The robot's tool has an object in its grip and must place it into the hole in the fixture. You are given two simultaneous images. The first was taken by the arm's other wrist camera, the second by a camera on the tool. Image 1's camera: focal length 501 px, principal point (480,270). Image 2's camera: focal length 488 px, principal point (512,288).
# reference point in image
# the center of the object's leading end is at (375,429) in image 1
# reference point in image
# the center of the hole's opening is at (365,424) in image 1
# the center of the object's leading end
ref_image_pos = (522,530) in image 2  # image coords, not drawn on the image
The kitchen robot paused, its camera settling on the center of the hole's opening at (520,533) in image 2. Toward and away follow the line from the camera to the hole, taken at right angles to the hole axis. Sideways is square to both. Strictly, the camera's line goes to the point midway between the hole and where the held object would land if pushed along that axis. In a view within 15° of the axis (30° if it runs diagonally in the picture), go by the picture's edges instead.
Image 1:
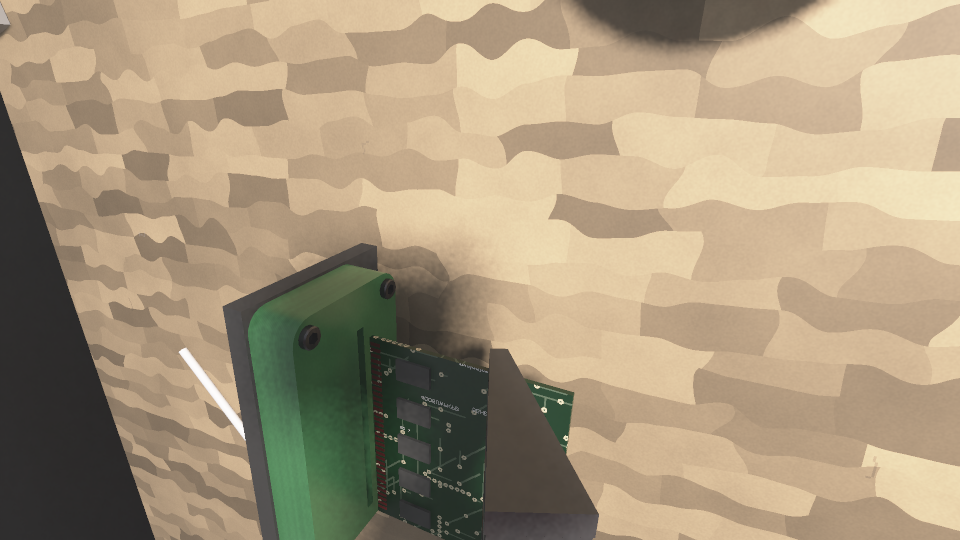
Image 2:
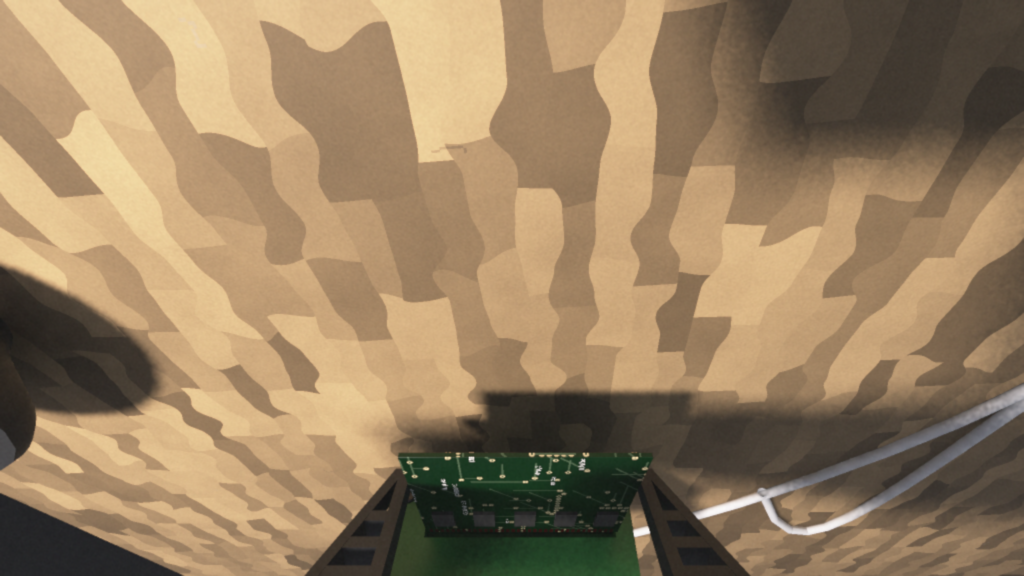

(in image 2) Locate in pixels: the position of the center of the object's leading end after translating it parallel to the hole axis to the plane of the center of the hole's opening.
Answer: (521,533)
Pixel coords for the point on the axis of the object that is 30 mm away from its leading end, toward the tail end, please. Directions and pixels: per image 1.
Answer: (455,458)
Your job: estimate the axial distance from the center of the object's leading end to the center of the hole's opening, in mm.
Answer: 4 mm
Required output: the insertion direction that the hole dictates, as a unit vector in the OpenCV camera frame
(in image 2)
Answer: [0.00, 0.69, 0.73]
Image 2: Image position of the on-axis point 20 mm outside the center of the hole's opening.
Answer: (520,514)
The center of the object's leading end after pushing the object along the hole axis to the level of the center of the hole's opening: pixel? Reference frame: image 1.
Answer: (365,425)
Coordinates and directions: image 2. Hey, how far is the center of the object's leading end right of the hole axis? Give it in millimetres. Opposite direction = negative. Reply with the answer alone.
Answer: 1
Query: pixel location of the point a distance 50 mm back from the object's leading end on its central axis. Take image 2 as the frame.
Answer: (524,474)
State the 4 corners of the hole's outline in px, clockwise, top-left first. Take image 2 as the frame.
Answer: (425,528), (615,528), (616,537), (424,537)
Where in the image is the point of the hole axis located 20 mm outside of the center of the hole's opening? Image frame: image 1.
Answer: (417,443)
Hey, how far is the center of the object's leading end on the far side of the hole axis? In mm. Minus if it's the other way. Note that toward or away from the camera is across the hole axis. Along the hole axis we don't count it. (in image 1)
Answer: 0
